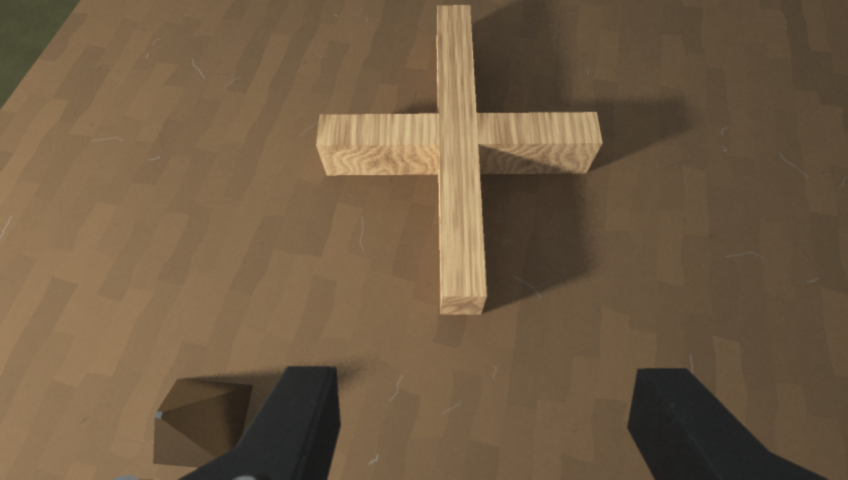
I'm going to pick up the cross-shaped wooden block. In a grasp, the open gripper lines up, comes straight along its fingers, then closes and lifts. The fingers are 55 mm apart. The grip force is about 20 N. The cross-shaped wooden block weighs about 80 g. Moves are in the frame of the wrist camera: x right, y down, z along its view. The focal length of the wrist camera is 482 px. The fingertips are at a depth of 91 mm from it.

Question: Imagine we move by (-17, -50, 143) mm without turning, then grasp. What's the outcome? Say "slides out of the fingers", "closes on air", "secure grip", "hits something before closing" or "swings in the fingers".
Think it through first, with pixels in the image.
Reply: Open fingertips: (356, 197) and (469, 198)
Their height above the table: 9 mm
Way in: a finger hits the cross-shaped wooden block at (482, 230).
Answer: hits something before closing
